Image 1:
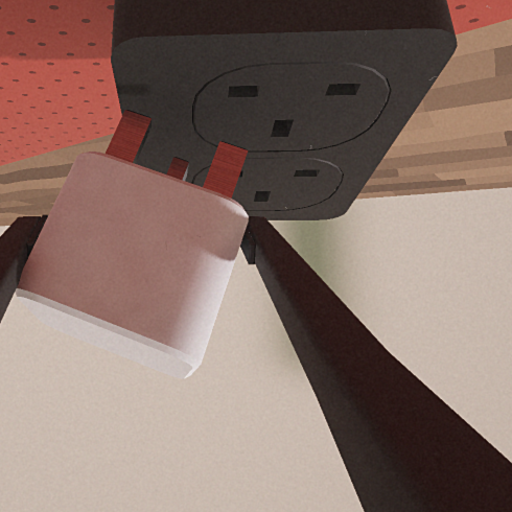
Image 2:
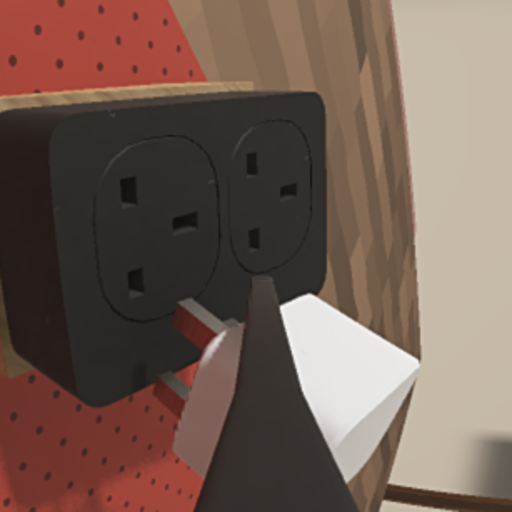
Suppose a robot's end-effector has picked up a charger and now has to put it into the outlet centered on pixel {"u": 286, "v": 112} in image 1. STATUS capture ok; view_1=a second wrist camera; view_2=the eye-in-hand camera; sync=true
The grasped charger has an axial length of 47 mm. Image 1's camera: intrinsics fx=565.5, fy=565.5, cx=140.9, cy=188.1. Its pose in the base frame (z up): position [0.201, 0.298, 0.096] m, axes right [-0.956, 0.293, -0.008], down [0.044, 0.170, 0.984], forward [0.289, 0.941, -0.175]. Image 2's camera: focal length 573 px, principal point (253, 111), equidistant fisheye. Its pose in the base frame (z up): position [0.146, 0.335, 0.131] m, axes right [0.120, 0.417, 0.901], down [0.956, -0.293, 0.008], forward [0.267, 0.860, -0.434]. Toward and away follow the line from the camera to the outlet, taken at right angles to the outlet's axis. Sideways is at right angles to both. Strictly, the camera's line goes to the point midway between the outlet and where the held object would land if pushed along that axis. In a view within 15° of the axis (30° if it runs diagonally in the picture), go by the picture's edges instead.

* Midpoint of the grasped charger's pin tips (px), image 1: (182, 151)
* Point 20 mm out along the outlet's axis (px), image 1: (293, 188)
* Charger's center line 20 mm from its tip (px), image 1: (153, 226)
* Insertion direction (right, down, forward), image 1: [0.03, -0.91, 0.41]
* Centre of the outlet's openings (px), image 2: (163, 230)
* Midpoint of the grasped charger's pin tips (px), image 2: (197, 335)
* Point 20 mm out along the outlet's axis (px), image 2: (224, 245)
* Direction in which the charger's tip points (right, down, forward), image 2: [-0.73, -0.36, 0.58]
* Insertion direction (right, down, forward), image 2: [-0.77, -0.03, 0.64]
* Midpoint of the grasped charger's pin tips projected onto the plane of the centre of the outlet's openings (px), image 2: (168, 324)
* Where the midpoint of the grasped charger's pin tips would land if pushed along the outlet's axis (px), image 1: (182, 113)

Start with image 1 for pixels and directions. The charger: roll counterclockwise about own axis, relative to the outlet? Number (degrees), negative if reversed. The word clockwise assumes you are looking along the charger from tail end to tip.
-4

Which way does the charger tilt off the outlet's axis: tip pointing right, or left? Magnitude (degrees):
19 degrees right

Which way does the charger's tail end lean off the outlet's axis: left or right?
Left
